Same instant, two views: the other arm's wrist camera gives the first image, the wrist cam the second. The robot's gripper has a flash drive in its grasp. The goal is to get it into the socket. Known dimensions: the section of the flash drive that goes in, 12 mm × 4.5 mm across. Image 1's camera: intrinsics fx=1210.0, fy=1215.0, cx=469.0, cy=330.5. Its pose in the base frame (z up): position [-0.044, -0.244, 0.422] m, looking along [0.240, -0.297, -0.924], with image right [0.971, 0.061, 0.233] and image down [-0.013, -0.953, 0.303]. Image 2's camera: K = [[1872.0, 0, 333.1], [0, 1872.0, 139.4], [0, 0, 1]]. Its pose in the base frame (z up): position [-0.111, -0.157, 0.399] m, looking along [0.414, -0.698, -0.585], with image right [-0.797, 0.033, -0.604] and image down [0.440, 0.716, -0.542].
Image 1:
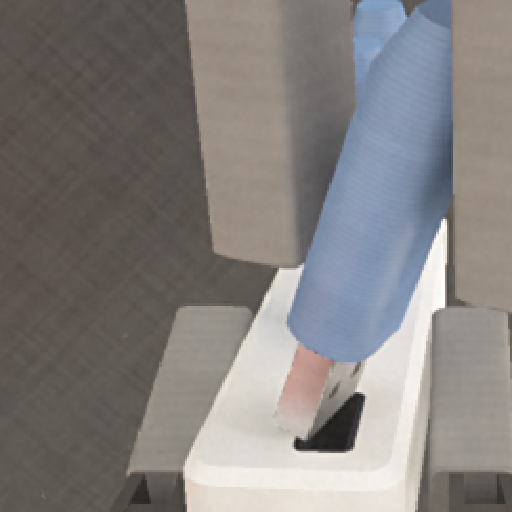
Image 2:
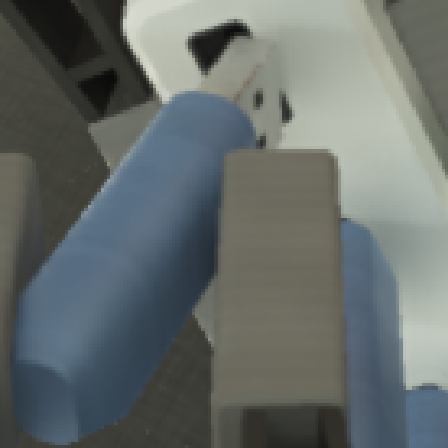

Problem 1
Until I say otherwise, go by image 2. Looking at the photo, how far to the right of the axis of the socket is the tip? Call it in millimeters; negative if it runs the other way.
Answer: 2.0

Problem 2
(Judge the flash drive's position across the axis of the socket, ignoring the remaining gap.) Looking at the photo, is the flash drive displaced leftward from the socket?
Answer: No

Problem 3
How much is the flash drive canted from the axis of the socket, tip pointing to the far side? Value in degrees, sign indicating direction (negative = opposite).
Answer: 1

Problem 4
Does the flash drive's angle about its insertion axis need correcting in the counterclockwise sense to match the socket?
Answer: Yes.

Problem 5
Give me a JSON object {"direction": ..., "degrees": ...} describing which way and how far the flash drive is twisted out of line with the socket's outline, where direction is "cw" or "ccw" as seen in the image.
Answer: {"direction": "cw", "degrees": 19}

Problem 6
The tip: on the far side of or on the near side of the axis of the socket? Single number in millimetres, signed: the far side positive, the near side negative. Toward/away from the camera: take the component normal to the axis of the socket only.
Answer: -0.1

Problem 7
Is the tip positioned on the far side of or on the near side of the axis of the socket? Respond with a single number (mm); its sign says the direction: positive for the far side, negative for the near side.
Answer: -0.1

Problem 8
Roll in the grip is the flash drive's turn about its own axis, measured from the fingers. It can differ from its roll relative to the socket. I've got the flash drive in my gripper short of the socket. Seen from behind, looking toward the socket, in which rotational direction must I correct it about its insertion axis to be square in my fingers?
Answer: Clockwise

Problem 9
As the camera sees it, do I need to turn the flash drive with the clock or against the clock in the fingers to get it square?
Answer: with

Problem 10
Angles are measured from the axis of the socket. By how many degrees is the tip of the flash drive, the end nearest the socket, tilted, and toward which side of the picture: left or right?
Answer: 21° to the right

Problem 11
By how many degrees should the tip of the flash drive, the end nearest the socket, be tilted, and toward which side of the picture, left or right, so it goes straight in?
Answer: 21° to the left
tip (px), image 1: [314, 407]
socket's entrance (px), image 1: [330, 420]
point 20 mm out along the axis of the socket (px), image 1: [325, 253]
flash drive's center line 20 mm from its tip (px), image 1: [366, 264]
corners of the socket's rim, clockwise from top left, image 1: [316, 393], [360, 395], [346, 449], [298, 448]
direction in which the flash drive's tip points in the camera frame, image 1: [-0.34, 0.77, 0.54]
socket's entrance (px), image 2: [240, 79]
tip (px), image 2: [260, 86]
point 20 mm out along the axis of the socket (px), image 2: [236, 206]
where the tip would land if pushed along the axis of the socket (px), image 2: [260, 79]
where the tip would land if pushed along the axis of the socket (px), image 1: [314, 416]

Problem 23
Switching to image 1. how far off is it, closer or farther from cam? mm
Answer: farther, 1.0 mm

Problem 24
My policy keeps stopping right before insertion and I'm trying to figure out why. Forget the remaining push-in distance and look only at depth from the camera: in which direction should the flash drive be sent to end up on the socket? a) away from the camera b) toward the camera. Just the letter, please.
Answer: b

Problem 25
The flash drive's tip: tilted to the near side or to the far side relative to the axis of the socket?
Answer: far side

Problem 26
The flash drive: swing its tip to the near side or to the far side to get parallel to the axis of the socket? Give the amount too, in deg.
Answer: 13° to the near side

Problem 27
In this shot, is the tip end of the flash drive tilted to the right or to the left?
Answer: It's tilted to the left.

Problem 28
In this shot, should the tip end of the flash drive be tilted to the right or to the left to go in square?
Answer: It should be tilted to the right.
